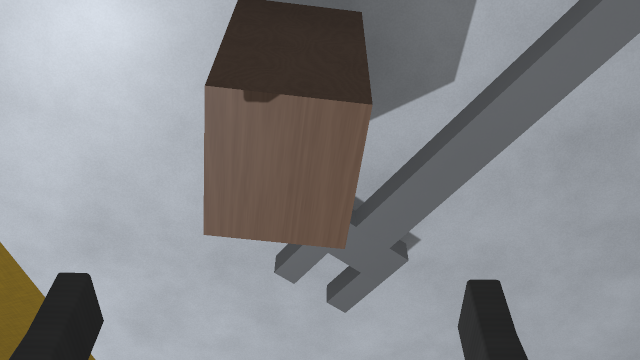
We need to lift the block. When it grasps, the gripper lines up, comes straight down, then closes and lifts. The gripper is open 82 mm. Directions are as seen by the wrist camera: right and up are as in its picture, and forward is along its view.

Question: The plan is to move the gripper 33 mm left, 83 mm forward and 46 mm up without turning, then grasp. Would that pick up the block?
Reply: No
